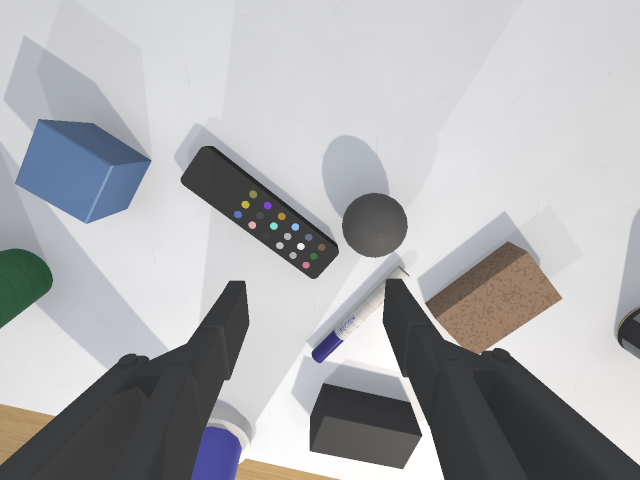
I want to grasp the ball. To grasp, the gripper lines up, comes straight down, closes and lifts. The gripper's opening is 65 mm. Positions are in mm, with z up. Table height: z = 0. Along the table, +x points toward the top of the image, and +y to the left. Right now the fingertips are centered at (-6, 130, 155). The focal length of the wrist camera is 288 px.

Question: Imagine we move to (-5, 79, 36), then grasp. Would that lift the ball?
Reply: Yes

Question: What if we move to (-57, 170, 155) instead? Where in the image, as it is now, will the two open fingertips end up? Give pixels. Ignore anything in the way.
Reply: (181, 386) and (304, 384)

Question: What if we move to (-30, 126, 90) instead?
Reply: (276, 284) and (367, 283)
